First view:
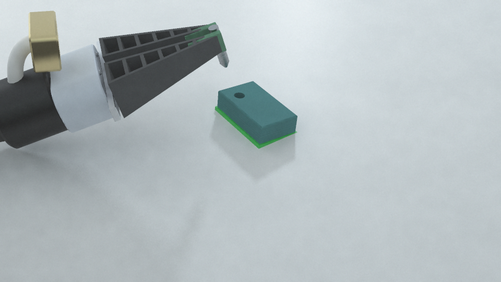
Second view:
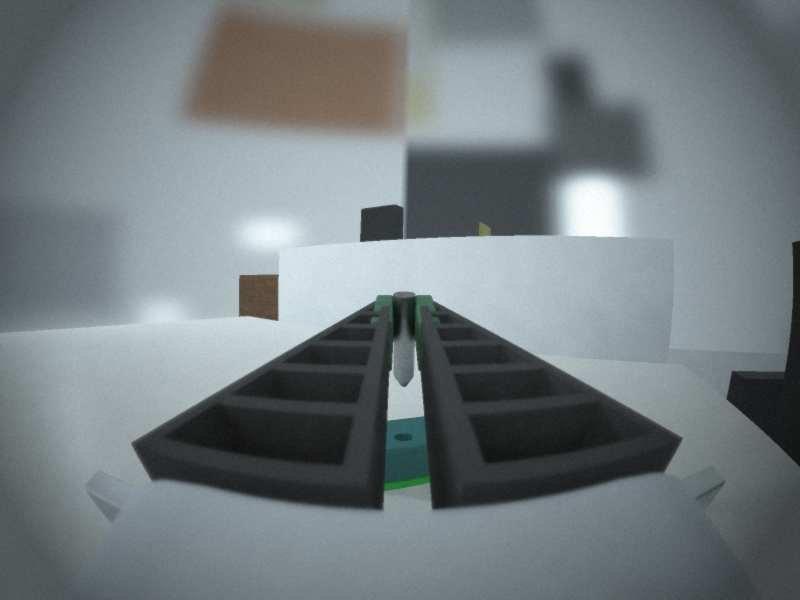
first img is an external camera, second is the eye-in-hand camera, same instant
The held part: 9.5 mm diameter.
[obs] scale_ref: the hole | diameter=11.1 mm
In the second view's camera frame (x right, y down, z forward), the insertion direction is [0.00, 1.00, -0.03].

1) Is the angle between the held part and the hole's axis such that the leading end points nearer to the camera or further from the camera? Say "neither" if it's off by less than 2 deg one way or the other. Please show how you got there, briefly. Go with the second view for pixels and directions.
If it were straight, the held part would be seen about 76° from end-on
It's seen about 57° from end-on
Its rear end leans 76 - 57 = 19° nearer to the camera, so its leading end points further from the camera
Final answer: further

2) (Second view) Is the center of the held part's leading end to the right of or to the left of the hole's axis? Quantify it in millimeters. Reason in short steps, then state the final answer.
Leading end at (403, 385), hole at (403, 437)
Gap along the axis ≈ 33.5 mm
Pushed straight in, it lands at (403, 449)
Its miss has a component of 0.1 px to the left
Scale that way ≈ 1.93 px/mm
Offset = 0.1 / 1.93 = 0.1 mm
Final answer: 0.1 mm left

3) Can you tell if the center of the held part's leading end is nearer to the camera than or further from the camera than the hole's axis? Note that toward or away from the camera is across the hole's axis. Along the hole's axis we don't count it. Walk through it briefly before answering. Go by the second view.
The second view: leading end at (403, 385), hole at (403, 437)
The first view: leading end at (226, 66), hole at (239, 95)
Let g be the gap along the axis, d the offset away from the second view's camera, and s the offset to the right in the second view
s ≈ -0.1 mm
In the second view it looks 24.7 mm out along the axis: 0.92 g + 0.39 d = 24.7
In the first view it looks -15.2 mm across the axis (right is positive): 0.96 d + 0.29 s = -15.2
Solving: g = 33.5 mm, d = -15.8 mm
Final answer: nearer

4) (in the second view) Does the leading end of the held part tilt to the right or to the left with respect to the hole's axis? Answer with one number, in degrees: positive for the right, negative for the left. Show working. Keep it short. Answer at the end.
Leading end at (403, 385)
30 mm back along its center line: (404, 327)
If it were straight, that would be at (403, 322)
The difference has a component of 0.3 px to the right
At about 2.22 px/mm, that's 0.3 / 2.22 = 0.1 mm
Its rear end leans asin(0.1 / 30) = 0° that way
Final answer: 0

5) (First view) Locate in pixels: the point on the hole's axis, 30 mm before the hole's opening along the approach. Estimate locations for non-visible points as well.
(241, 69)

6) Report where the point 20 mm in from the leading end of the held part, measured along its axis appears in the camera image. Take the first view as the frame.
(220, 49)

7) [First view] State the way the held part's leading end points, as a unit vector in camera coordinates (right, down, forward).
[0.24, 0.74, 0.63]

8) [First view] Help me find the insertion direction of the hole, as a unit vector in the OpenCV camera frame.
[-0.08, 0.81, 0.58]

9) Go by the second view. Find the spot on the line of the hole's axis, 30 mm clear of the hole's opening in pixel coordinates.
(404, 384)

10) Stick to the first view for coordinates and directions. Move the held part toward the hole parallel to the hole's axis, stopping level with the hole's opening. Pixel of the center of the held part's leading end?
(223, 96)

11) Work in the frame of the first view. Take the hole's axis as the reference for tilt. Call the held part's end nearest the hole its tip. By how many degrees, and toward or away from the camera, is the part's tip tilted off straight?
6 degrees, away from the camera.
